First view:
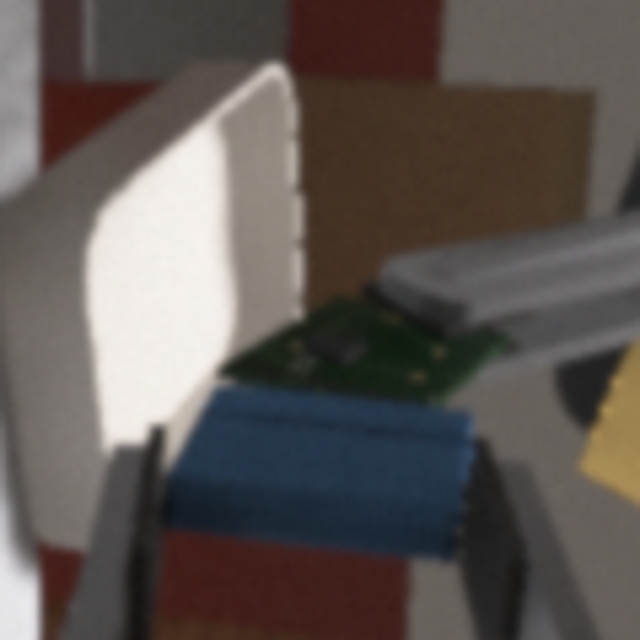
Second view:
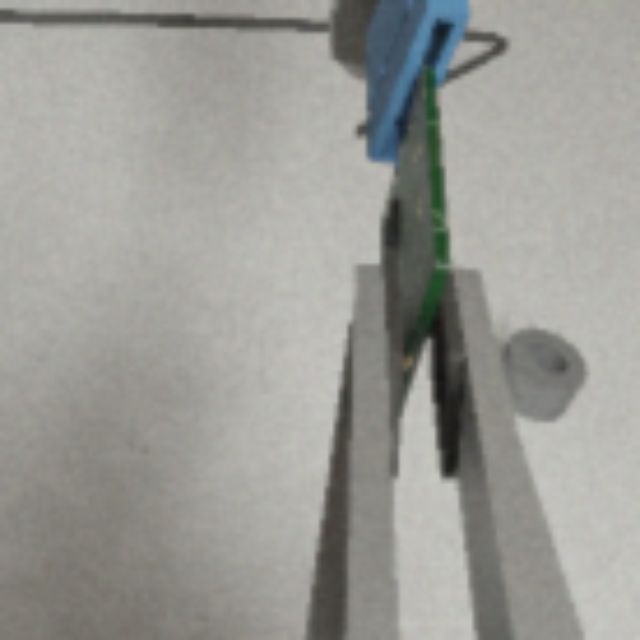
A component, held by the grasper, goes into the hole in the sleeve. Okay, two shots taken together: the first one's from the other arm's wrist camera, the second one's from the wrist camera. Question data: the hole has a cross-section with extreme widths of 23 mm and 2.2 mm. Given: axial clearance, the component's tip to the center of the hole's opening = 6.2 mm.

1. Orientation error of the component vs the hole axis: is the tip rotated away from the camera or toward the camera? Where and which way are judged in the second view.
Away
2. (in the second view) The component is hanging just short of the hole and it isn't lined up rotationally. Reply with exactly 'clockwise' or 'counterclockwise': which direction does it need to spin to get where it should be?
clockwise
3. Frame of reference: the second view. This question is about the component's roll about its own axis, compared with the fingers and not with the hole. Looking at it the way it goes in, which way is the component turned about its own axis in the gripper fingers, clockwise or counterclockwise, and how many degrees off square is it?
11° clockwise
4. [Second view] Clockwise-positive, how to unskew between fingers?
-11°
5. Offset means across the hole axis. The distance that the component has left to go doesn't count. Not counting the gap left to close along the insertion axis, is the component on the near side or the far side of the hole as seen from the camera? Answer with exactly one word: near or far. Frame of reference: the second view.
far
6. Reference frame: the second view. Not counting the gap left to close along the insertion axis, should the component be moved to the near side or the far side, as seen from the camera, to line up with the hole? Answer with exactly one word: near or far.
near
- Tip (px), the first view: (314,397)
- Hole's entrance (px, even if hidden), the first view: (341,421)
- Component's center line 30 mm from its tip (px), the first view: (403,332)
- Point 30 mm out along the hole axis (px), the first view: (372,325)
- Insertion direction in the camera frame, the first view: [-0.13, 0.41, -0.90]
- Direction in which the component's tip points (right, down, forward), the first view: [-0.35, 0.30, -0.89]
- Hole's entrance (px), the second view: (415,92)
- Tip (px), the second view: (406,149)
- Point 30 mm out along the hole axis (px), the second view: (423,288)
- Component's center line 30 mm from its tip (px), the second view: (412,305)
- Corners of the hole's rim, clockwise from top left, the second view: (436,19), (455,23), (396,158), (379,154)
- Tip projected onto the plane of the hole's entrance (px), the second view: (405,112)
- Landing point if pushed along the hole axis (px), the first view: (306,419)
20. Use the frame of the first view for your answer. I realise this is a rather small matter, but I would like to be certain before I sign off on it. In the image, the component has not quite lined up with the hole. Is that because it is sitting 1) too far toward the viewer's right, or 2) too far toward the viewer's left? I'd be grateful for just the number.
2
